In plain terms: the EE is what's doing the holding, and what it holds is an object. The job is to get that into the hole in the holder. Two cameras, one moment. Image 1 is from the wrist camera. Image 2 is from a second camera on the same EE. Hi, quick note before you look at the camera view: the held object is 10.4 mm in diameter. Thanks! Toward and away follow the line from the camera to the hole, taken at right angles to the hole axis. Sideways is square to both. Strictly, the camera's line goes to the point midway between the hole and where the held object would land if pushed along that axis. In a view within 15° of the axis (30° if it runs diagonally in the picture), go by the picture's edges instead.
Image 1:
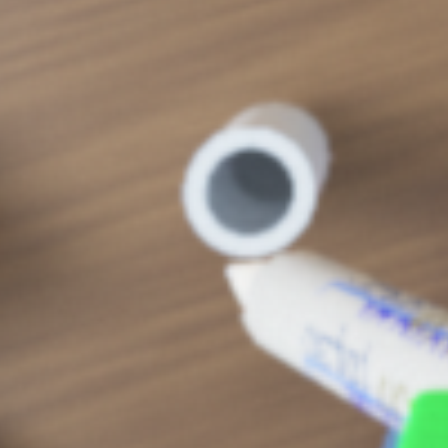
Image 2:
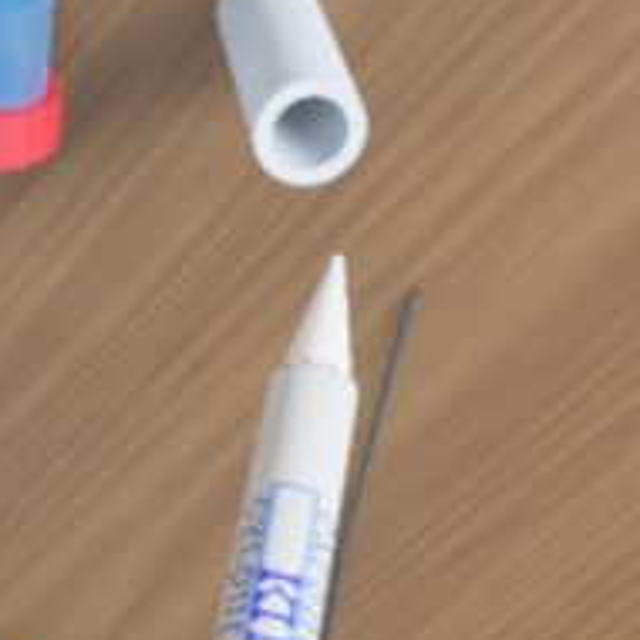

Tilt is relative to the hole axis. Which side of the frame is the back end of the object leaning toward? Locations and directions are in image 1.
Right
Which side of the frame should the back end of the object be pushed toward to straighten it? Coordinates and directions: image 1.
Left
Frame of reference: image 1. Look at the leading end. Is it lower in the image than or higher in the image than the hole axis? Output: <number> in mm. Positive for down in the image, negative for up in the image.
4.2
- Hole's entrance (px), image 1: (249, 191)
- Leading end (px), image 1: (233, 270)
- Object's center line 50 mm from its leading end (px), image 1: (371, 342)
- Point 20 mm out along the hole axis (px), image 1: (237, 209)
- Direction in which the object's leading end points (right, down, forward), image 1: [-0.42, 0.04, 0.90]
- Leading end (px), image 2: (337, 258)
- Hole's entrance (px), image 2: (310, 132)
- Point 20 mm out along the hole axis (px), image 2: (333, 195)
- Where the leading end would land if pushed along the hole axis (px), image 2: (288, 116)
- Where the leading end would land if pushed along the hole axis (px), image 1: (260, 223)
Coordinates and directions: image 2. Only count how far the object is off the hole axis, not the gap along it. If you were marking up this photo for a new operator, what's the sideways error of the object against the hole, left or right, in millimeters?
Left, 2.2 mm
